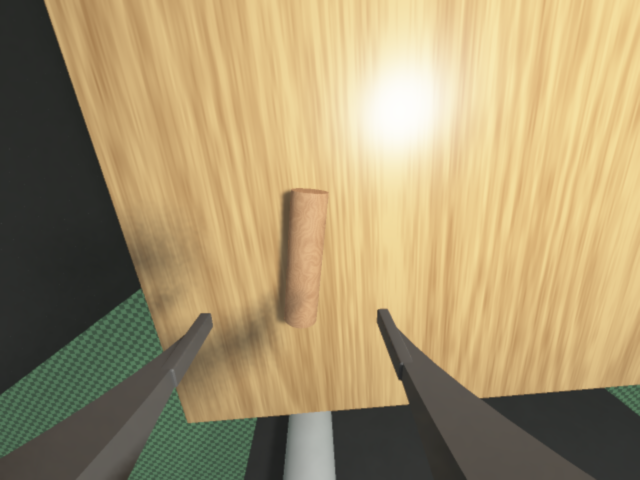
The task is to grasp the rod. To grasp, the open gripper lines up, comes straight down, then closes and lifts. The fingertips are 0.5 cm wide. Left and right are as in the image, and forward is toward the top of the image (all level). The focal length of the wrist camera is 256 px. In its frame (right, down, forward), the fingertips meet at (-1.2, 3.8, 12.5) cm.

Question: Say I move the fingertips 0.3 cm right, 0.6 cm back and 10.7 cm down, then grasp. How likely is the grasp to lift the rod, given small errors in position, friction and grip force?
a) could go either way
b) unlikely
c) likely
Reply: a

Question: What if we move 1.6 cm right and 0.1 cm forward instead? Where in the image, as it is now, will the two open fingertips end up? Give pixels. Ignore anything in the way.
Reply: (245, 316) and (409, 312)

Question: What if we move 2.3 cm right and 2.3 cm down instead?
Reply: (268, 294) and (407, 291)

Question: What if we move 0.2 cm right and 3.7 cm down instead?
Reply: (238, 283) and (366, 280)

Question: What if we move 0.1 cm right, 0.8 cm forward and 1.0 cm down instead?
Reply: (218, 293) and (374, 290)
